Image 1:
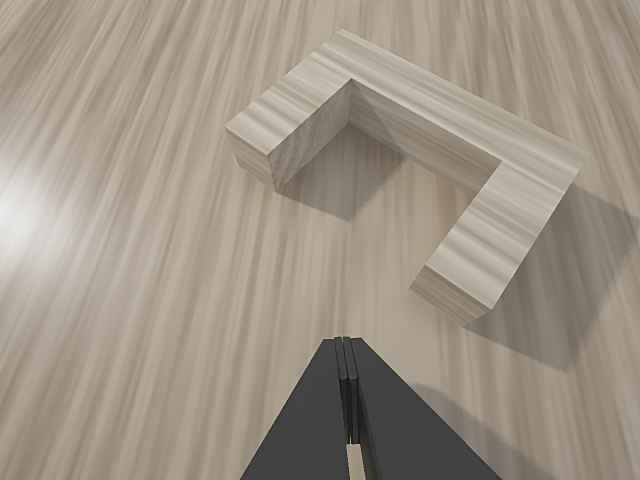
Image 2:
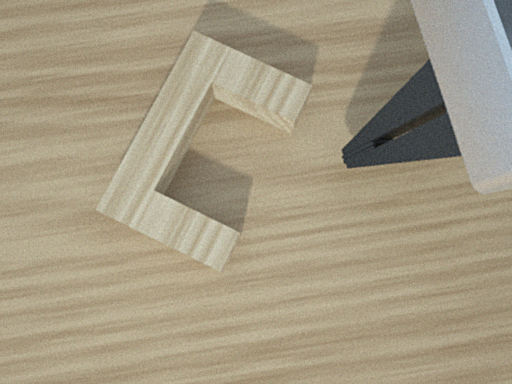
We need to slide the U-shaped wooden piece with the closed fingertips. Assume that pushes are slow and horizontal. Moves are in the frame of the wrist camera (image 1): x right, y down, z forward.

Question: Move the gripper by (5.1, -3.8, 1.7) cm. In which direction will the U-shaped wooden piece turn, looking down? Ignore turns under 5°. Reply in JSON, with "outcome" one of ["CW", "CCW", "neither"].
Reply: {"outcome": "CCW"}

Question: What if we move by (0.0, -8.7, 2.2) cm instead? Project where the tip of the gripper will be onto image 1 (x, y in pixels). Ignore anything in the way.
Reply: (338, 83)

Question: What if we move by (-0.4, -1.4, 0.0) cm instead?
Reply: (326, 312)

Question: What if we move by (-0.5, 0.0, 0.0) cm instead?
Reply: (325, 363)

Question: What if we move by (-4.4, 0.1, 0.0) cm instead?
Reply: (184, 366)
